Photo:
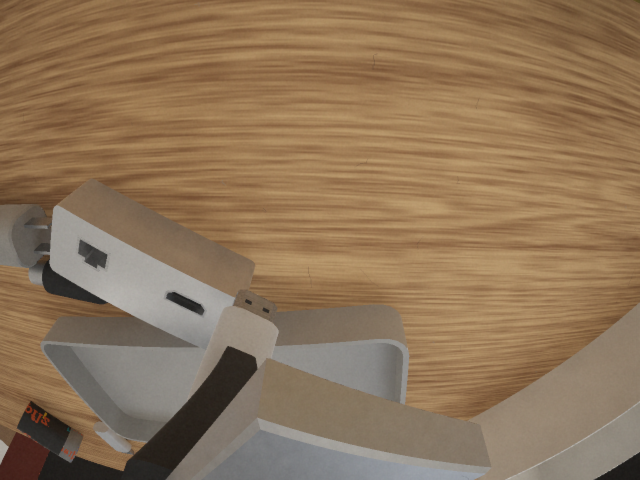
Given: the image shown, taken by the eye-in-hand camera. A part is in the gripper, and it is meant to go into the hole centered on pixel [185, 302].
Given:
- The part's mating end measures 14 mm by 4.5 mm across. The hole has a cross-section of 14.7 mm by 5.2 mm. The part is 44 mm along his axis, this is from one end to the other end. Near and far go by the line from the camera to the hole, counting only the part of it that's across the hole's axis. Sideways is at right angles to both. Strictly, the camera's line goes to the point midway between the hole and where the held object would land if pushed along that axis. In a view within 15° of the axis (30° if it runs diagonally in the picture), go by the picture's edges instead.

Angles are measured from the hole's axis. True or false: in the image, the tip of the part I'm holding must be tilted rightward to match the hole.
False

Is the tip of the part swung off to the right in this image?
Yes.

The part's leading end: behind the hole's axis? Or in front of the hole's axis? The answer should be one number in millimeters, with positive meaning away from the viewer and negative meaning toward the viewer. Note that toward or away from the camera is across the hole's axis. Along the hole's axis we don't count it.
-15.9

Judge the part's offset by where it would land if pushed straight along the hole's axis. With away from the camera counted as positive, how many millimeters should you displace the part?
15.9 mm

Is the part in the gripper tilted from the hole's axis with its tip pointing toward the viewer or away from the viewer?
Toward

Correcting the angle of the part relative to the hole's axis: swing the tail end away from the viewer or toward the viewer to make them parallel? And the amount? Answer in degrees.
Toward, 13°

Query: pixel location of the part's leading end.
(258, 299)

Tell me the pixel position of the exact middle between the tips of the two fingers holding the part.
(230, 367)

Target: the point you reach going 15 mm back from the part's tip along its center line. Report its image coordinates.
(245, 337)

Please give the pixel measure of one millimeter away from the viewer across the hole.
1.9

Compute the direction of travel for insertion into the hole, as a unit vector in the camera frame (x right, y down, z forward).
[0.02, -0.53, 0.85]

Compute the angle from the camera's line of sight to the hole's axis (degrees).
47°

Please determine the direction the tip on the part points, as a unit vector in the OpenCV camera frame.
[0.17, -0.67, 0.73]

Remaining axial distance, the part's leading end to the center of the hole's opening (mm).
1.8 mm

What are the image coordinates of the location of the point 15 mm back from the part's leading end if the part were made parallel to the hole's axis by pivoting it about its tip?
(250, 332)

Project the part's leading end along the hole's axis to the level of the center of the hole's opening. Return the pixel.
(259, 295)
